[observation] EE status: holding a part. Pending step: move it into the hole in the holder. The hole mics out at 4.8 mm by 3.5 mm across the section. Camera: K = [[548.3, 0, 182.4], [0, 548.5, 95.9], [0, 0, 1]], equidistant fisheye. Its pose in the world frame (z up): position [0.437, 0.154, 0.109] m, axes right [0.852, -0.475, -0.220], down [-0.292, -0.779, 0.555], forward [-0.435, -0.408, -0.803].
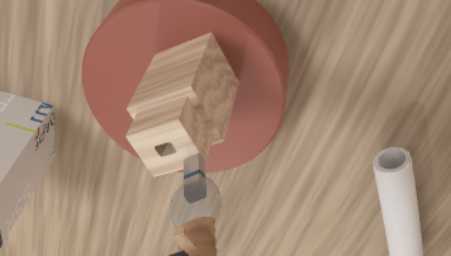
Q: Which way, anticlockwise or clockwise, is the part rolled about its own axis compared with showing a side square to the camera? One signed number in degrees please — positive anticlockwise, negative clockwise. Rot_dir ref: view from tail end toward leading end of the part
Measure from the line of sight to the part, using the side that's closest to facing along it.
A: 27.7
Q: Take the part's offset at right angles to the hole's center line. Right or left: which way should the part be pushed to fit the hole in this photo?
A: It should be pushed to the left.
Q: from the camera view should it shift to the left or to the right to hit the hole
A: to the left
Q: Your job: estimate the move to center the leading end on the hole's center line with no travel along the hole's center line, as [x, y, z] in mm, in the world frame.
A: [-5.5, 4.6, 0.0]
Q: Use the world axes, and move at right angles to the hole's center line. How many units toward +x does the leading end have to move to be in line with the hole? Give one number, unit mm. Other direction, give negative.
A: -5.5
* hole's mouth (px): (165,149)
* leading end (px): (194,160)
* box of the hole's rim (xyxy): [153, 141, 177, 157]
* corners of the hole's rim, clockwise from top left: (153,146), (170,141), (177,152), (160,157)
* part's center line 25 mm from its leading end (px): (196,244)
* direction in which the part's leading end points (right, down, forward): [0.00, -0.59, 0.81]
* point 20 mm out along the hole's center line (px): (141,210)
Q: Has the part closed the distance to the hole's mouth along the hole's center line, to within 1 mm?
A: yes
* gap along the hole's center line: 0.7 mm
